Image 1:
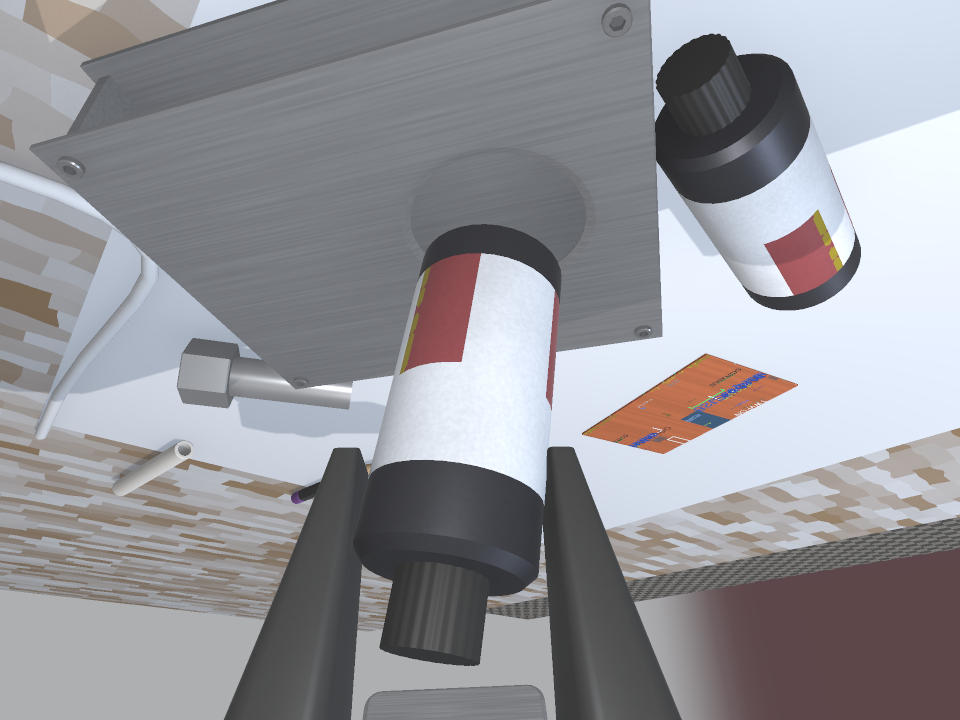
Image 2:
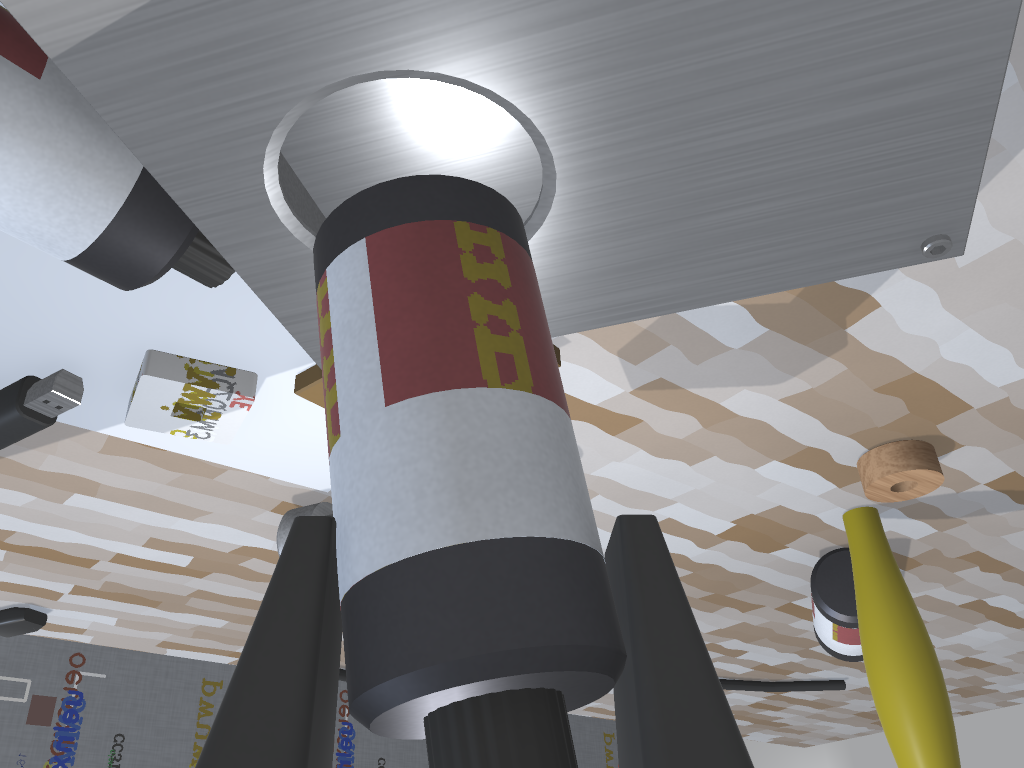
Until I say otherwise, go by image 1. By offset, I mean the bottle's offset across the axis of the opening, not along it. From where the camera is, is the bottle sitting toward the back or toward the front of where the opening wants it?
back

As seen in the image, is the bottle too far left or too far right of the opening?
Too far left

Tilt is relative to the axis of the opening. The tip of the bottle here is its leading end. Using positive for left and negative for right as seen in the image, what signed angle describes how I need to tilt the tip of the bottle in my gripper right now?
7°

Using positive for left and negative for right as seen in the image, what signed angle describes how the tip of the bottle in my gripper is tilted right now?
-7°
